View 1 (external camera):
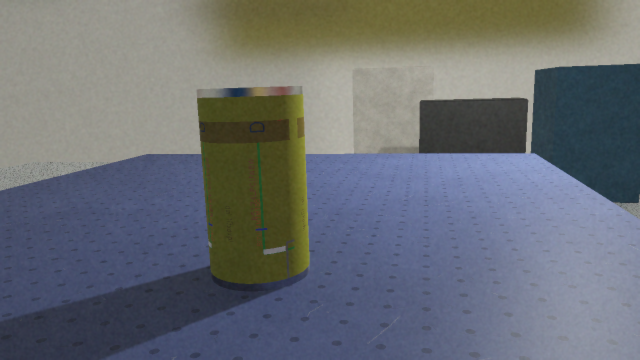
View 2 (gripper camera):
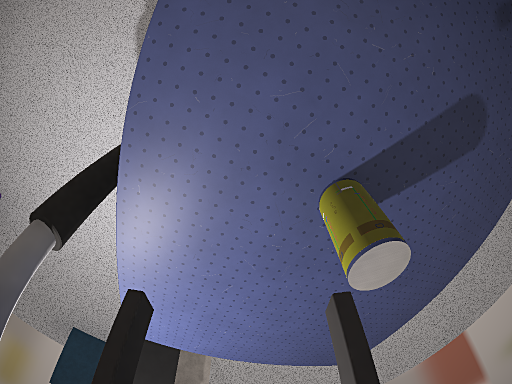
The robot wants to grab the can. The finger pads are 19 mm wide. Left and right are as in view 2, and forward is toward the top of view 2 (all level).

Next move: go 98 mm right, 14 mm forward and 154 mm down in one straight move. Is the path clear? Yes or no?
Yes
